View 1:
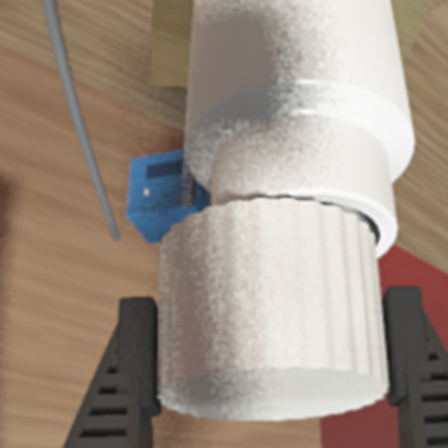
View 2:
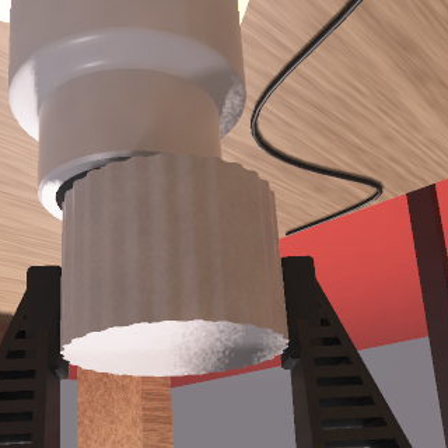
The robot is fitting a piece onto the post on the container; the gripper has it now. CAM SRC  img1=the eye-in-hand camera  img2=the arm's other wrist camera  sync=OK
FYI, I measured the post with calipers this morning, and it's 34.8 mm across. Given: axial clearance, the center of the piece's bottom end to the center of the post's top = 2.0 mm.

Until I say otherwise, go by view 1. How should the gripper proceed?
Tilt the piece's back end 2.2° toward the viewer, pivoting on its leading end. Shift the piece 6.9 mm to the right. Then push it straight on.
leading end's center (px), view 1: [267, 250]
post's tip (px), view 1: [304, 241]
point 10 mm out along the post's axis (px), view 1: [307, 289]
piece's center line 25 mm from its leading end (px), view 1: [273, 381]
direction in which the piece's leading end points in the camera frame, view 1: [-0.05, -0.95, 0.30]
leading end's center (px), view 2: [169, 209]
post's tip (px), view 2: [132, 200]
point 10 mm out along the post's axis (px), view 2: [134, 250]
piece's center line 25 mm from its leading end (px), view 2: [174, 337]
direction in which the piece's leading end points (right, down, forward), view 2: [-0.05, -0.95, 0.30]
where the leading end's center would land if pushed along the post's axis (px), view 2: [169, 199]
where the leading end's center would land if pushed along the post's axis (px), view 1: [267, 241]

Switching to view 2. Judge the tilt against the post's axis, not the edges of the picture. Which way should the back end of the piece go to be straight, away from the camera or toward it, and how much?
Away from the camera, 2.2 degrees.

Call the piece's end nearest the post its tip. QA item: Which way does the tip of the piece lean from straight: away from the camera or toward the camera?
The tip leans 2.2° away from the camera.
